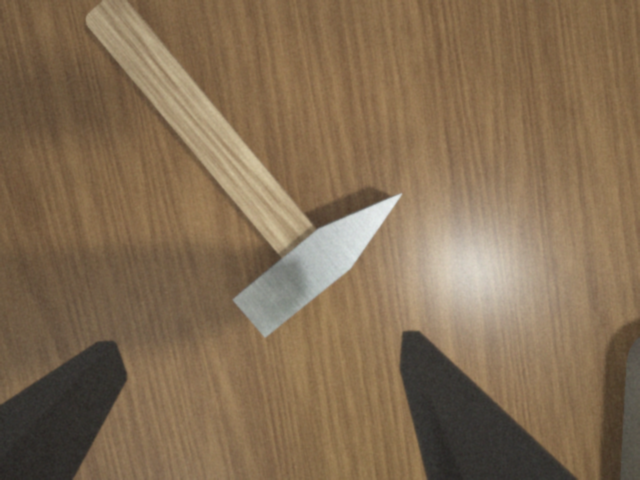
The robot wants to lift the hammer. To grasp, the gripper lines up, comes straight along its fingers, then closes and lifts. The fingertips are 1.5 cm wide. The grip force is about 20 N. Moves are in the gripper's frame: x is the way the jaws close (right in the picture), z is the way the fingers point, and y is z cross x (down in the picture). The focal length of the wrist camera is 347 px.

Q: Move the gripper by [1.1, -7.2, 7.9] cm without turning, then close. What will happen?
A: The fingers miss it, and close on air.

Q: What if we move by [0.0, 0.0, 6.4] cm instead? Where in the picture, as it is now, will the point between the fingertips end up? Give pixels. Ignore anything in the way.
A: [280, 258]

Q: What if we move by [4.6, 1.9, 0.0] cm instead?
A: [406, 395]
